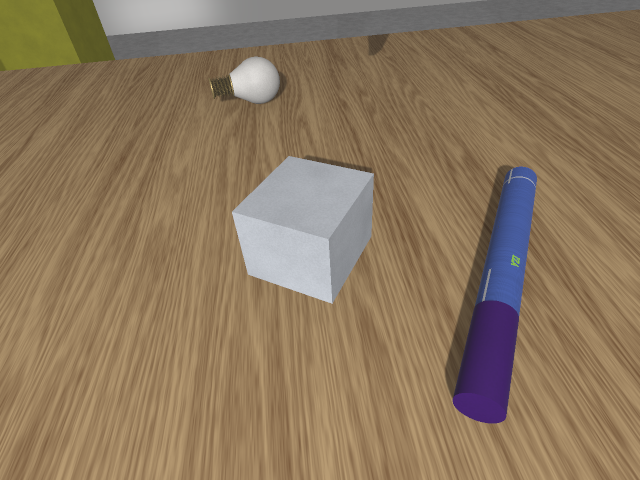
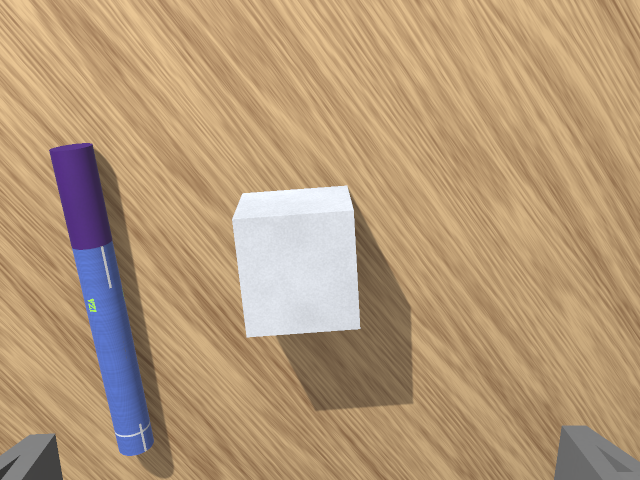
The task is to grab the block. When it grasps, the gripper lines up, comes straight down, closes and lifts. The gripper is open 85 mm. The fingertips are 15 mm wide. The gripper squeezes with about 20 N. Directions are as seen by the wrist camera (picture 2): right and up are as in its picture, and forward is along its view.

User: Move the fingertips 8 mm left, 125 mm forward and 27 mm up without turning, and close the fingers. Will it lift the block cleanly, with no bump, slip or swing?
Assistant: Yes

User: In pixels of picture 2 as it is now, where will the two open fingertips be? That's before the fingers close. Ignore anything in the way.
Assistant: (182, 272) and (407, 269)
